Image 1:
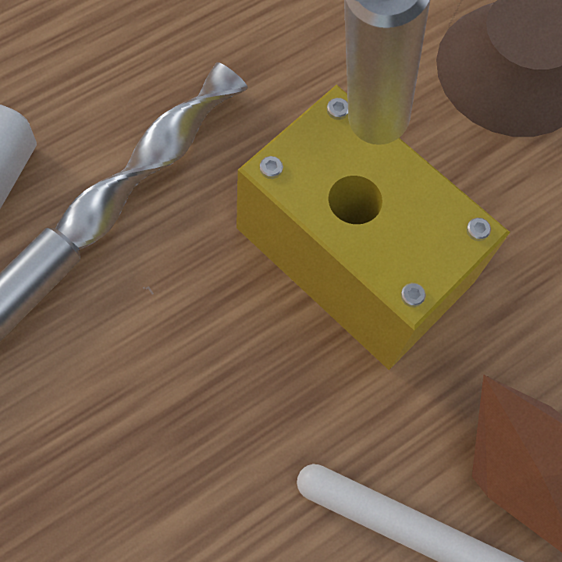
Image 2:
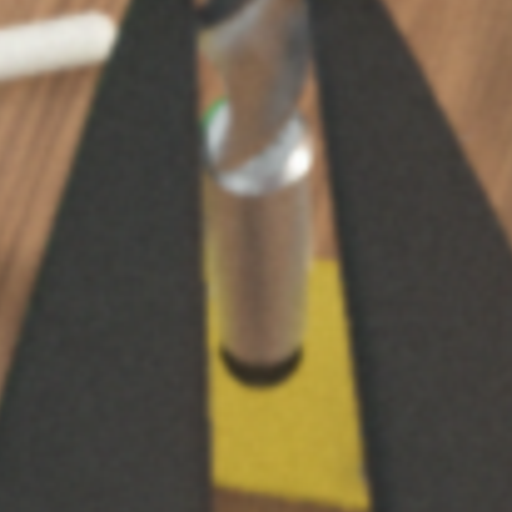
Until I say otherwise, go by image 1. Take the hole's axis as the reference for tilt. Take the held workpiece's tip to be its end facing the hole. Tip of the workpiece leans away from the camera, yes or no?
Yes
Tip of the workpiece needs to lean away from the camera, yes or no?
No
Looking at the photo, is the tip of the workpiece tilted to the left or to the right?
To the right.
